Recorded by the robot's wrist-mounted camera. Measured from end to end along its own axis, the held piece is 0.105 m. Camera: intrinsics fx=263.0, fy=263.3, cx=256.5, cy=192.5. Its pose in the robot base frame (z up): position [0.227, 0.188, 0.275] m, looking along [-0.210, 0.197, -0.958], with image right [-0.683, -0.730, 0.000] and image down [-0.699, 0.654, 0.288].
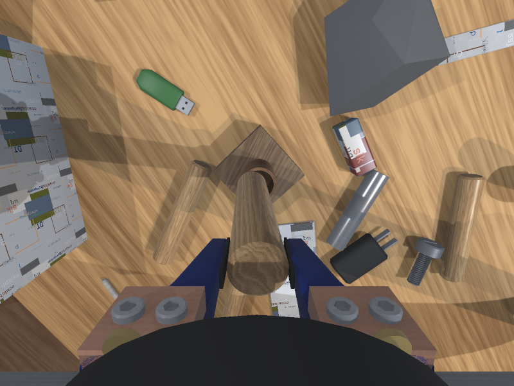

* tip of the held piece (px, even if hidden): [251, 184]
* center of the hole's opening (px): [259, 184]
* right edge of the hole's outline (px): [273, 184]
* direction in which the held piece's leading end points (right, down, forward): [-0.04, -0.29, 0.96]
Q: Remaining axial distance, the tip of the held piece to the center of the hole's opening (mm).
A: Unclear from nearly end-on: about 0 to 7 mm. A side view would help.
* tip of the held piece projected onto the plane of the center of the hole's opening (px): [251, 184]
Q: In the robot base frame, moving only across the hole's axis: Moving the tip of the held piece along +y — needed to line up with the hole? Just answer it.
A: no
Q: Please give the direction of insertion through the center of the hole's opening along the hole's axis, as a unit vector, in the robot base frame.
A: [0.00, 0.00, -1.00]
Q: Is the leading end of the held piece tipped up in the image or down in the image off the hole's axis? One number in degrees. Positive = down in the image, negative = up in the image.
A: -0.2
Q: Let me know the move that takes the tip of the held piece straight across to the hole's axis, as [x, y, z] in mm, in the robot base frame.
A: [-3.5, -3.8, 0.0]
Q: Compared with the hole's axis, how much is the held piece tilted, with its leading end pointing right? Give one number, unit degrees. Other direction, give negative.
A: -2.2
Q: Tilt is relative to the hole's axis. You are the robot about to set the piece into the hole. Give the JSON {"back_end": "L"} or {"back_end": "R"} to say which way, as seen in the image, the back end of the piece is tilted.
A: {"back_end": "R"}
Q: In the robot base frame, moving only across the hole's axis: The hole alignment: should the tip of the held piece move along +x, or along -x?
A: -x
